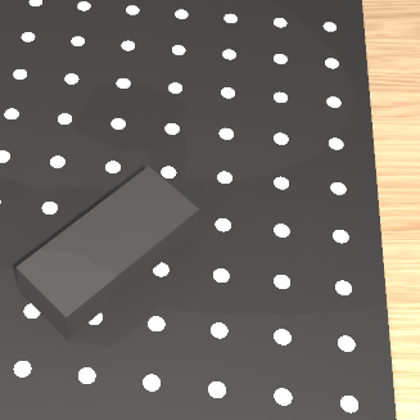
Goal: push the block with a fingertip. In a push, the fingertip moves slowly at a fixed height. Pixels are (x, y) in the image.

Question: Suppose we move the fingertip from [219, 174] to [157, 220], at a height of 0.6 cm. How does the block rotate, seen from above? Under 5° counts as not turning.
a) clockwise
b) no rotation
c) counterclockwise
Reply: b
